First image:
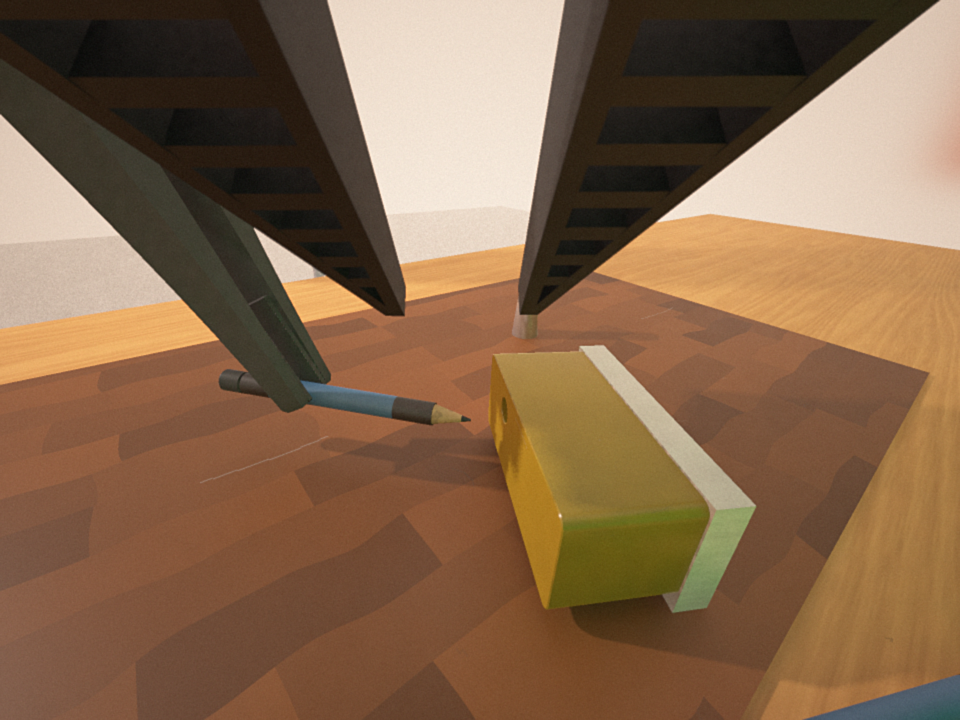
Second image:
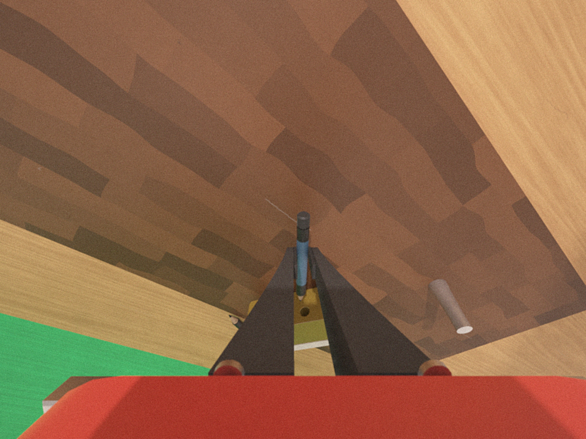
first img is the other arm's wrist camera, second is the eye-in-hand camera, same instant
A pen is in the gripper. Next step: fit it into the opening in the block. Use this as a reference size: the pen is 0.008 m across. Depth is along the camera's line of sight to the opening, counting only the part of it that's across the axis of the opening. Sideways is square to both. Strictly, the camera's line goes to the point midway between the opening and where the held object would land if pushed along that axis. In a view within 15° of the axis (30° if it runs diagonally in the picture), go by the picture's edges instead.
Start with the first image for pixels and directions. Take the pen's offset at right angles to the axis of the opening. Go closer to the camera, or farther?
Closer.
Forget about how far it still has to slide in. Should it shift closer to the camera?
Yes
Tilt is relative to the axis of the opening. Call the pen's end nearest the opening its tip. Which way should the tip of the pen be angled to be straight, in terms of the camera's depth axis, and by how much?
Away from the camera, 16°
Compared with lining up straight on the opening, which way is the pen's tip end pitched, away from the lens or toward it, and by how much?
Toward the lens, 16°
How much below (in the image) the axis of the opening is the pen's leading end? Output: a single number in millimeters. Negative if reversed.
2.7
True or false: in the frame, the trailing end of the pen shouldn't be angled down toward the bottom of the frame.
False
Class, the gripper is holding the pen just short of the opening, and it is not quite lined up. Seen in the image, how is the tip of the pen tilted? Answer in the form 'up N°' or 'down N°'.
down 12°
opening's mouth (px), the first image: [504, 410]
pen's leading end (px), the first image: [470, 420]
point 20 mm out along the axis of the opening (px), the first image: [445, 413]
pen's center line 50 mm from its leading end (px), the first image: [333, 397]
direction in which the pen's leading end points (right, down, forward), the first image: [0.98, 0.14, -0.13]
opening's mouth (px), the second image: [304, 311]
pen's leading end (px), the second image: [300, 300]
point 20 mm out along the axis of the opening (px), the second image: [297, 298]
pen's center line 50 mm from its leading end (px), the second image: [301, 261]
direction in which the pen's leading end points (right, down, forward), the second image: [0.00, 0.79, 0.62]
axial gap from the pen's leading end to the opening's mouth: 11.3 mm
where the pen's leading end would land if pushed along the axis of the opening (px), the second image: [304, 307]
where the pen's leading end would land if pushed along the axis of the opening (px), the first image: [503, 418]
